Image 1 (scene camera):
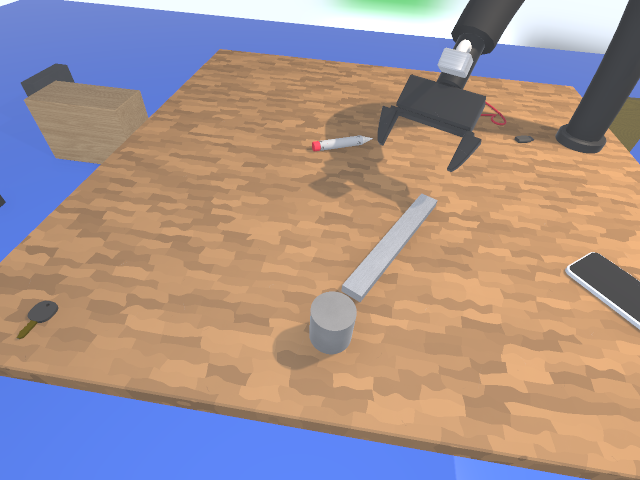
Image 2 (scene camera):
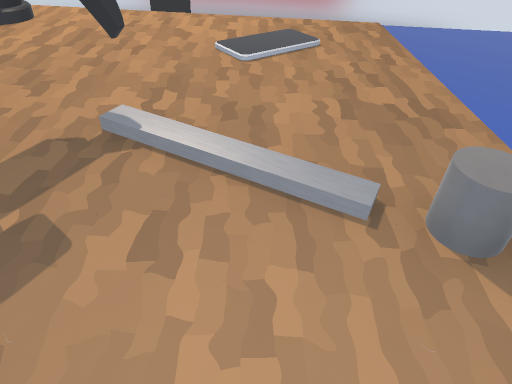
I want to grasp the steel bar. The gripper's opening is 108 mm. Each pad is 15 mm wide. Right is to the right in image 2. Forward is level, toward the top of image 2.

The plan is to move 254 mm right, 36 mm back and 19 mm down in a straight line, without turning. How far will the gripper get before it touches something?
All the way
